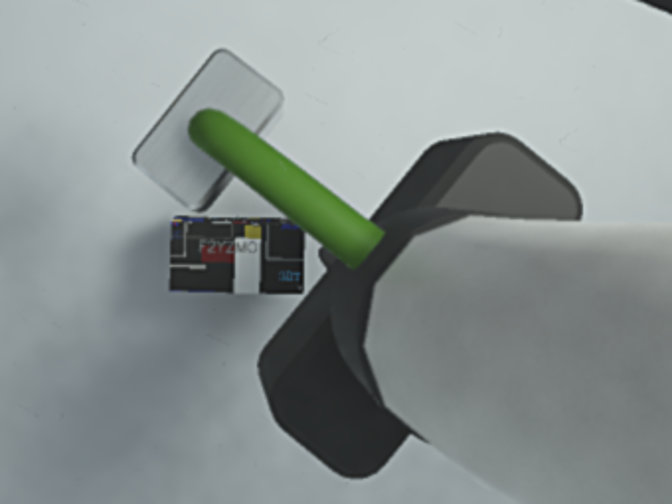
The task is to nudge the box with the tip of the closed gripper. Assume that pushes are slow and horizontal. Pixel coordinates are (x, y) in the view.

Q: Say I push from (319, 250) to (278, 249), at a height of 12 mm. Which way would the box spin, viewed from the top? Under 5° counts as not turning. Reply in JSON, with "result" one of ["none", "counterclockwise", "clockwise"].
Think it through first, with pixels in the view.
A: In the view, it goes mostly left.
The center of mass is at (233, 251). Projected to the push's height, it's at (231, 247).
The push's line passes through the center of mass.
Pushing left, through the center of mass, slides it with almost no turn.
Answer: {"result": "none"}
